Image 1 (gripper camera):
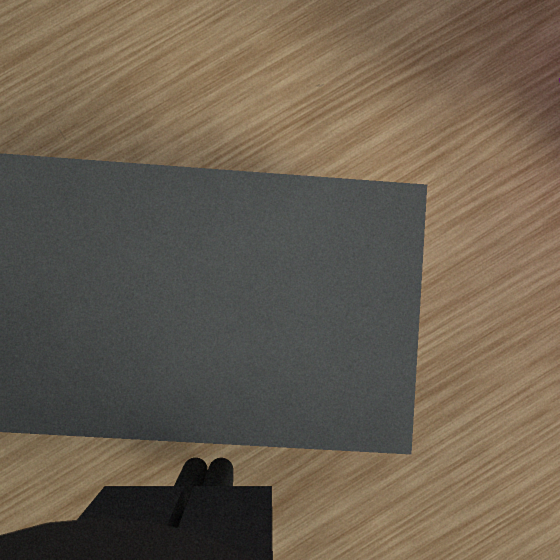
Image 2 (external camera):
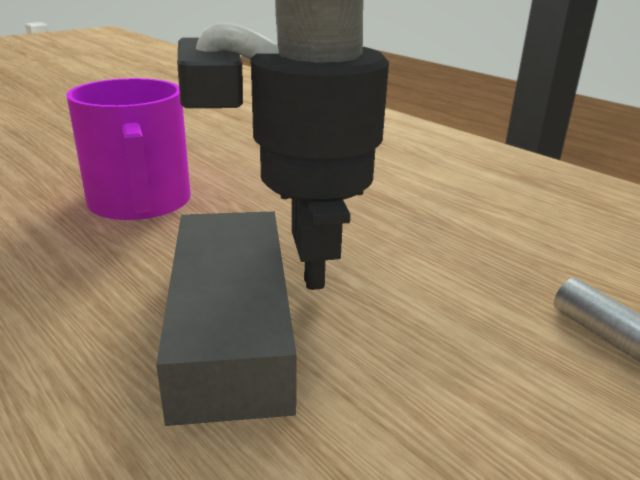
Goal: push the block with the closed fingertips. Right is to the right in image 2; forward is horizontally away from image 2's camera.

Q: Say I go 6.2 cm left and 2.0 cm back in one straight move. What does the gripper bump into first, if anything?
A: The block
